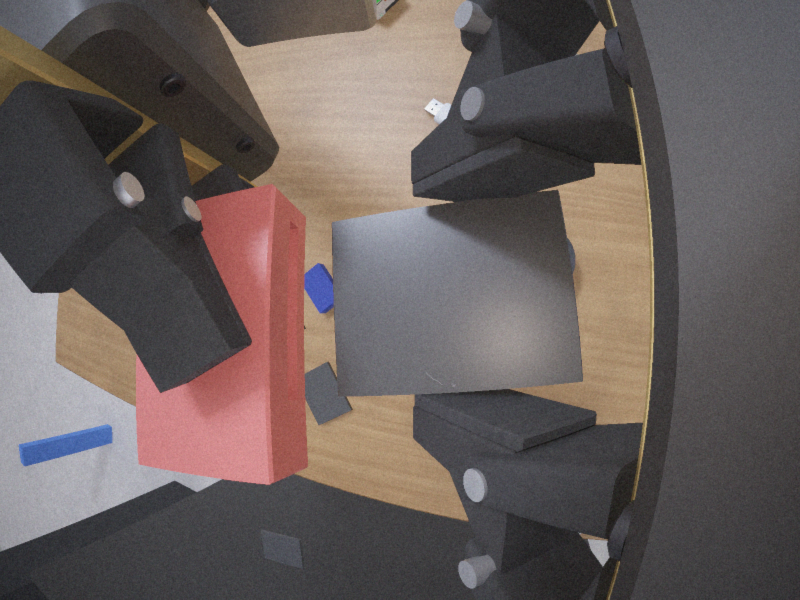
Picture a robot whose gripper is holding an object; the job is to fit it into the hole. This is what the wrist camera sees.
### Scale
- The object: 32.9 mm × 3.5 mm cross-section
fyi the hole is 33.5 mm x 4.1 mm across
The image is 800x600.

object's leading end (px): [337, 307]
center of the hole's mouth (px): [292, 308]
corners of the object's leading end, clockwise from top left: [331, 222], [338, 227], [345, 395], [337, 396]
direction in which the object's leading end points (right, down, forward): [-0.96, 0.10, 0.26]
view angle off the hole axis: 65°
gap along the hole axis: 7.6 mm
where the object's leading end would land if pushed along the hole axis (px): [300, 310]
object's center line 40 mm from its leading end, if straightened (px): [554, 290]
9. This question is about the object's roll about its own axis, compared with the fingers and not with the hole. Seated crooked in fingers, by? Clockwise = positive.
+9°
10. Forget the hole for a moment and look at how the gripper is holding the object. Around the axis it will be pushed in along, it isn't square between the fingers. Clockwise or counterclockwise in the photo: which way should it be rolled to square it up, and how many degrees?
counterclockwise, 9 degrees
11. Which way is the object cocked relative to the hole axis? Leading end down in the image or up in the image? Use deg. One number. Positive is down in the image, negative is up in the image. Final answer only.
1
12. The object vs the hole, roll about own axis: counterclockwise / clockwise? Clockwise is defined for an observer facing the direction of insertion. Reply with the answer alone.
counterclockwise
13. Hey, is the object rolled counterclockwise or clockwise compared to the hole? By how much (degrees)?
counterclockwise, 3°
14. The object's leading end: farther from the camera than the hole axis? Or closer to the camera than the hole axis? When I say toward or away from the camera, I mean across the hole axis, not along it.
farther
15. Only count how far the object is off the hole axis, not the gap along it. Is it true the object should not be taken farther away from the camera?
Yes
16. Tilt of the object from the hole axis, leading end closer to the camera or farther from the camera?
farther
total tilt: 6°
